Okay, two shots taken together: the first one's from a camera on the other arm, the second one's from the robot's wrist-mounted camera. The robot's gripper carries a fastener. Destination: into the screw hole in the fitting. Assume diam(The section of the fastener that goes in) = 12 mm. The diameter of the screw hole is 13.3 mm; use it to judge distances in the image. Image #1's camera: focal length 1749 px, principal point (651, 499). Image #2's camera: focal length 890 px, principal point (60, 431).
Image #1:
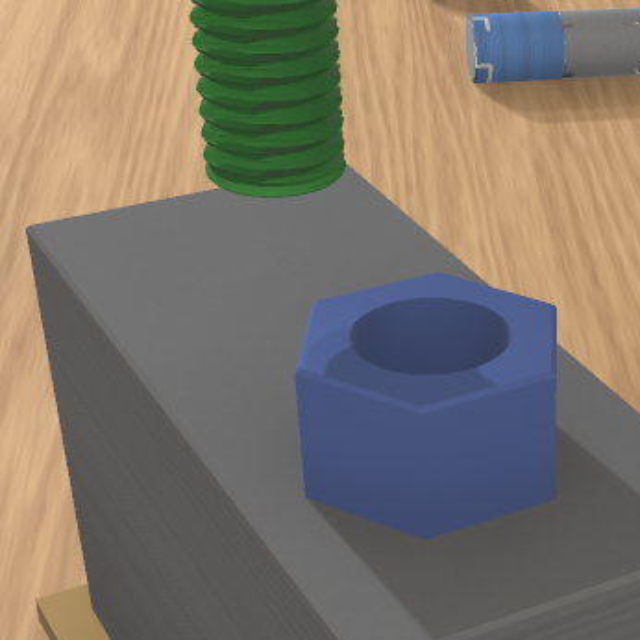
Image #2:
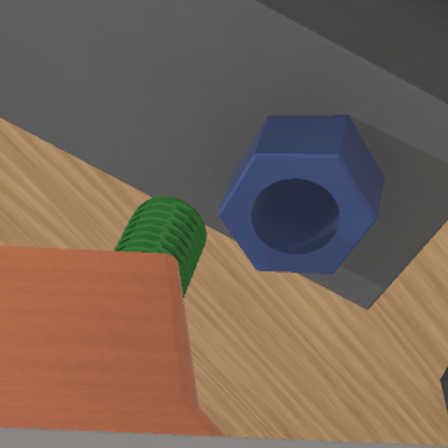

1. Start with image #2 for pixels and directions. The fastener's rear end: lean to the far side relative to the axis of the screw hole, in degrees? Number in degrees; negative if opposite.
-1
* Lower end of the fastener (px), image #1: (276, 171)
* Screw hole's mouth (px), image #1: (430, 334)
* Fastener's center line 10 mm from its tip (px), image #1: (267, 55)
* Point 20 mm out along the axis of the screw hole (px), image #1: (422, 102)
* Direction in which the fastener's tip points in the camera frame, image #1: [-0.05, 0.84, 0.55]
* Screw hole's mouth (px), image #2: (294, 217)
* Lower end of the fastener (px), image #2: (168, 229)
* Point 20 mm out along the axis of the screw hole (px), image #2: (272, 296)
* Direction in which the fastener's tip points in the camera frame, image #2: [0.32, -0.69, 0.65]
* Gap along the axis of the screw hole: 9.2 mm
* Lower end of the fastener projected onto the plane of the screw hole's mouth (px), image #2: (182, 197)
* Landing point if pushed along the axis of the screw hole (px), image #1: (284, 270)
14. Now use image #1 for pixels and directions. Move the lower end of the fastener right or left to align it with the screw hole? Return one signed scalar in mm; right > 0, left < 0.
11.8
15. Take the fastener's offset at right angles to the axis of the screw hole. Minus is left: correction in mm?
11.8 mm
